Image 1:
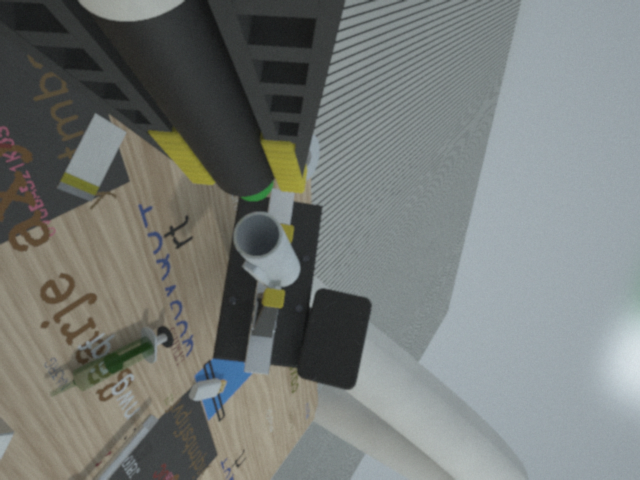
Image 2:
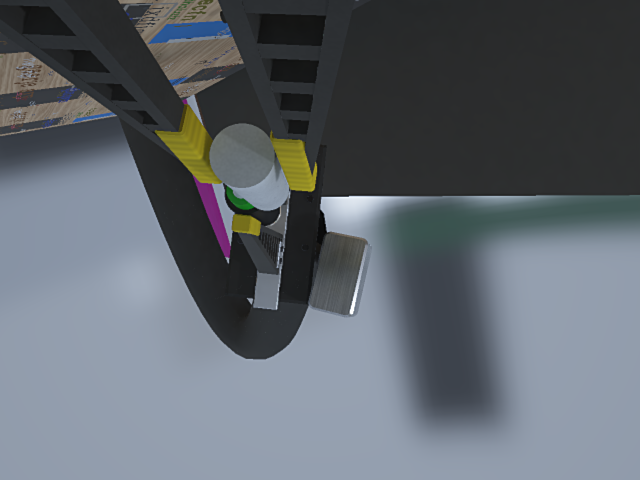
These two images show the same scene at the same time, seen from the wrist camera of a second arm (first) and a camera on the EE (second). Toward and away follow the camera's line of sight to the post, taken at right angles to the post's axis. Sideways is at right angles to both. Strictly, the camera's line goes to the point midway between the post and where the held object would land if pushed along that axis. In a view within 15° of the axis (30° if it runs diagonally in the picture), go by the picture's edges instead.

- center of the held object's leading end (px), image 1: (257, 235)
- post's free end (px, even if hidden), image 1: (259, 192)
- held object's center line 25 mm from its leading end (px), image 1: (271, 254)
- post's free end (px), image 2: (237, 187)
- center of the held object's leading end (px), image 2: (267, 188)
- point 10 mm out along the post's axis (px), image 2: (232, 182)
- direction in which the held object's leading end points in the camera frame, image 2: [0.00, 0.04, 1.00]
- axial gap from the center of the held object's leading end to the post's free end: 6.1 mm
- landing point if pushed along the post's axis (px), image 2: (269, 191)
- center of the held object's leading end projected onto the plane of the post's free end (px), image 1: (253, 229)

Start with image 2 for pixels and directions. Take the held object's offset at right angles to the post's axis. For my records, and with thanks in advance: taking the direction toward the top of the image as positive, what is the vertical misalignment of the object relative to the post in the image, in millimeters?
-1.6 mm

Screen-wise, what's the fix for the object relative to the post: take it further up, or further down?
Take it further up on the screen.
